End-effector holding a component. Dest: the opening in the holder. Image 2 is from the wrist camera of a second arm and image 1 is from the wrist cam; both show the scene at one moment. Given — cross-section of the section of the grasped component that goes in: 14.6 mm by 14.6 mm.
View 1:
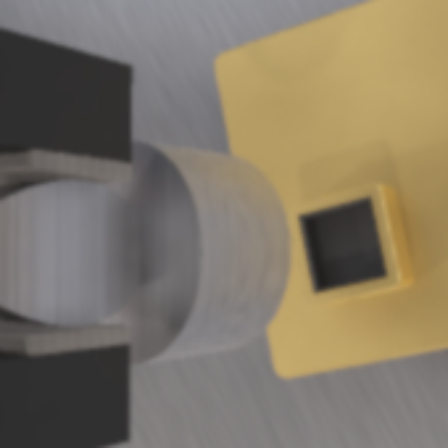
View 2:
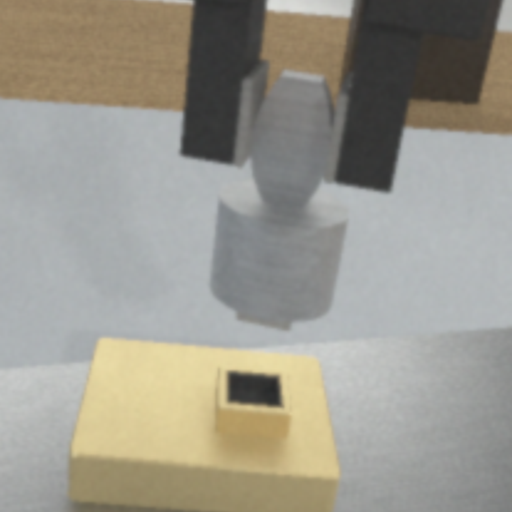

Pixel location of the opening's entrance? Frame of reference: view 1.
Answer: [341, 245]

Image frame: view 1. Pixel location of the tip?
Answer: [240, 251]

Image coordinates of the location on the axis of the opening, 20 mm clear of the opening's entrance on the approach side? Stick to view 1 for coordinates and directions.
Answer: [300, 244]

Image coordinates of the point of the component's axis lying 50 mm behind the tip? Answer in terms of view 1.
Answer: [48, 252]

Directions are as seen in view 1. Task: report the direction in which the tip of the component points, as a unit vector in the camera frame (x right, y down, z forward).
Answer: [0.52, 0.02, 0.85]

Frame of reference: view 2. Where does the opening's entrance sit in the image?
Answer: [254, 388]

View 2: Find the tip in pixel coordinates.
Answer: [267, 312]

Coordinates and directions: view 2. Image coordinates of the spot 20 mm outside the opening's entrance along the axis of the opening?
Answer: [262, 329]

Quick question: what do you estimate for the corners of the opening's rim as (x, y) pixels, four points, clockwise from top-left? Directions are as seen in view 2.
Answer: [228, 371], [277, 375], [281, 406], [228, 401]

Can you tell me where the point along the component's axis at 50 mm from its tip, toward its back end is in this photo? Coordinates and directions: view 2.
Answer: [293, 137]

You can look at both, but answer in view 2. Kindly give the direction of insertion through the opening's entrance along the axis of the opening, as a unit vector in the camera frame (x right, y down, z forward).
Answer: [-0.10, 0.90, 0.41]

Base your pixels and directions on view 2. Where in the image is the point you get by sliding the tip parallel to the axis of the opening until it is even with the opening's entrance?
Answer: [254, 403]

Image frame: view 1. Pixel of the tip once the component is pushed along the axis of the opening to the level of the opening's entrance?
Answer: [310, 252]

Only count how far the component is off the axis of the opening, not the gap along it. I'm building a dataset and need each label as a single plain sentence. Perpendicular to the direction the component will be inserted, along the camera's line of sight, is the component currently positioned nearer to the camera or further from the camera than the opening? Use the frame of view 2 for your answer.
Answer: It is positioned nearer to the camera.

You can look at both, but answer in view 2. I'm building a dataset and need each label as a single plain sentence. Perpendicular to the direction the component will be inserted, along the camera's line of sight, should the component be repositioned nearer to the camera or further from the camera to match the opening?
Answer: It should be repositioned further from the camera.

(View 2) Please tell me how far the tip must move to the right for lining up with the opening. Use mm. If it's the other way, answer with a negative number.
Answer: -0.7

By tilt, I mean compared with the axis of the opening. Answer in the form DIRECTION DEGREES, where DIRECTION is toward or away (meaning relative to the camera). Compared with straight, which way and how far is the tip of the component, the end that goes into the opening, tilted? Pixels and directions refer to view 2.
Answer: away 3

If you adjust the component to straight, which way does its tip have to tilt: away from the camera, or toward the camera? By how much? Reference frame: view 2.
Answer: Toward the camera, 3 degrees

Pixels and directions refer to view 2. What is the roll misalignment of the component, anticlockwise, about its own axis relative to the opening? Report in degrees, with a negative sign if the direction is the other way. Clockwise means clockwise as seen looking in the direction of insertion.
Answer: -13

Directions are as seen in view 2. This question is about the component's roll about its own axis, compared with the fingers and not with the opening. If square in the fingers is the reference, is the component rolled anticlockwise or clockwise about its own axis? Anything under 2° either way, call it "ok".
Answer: ok
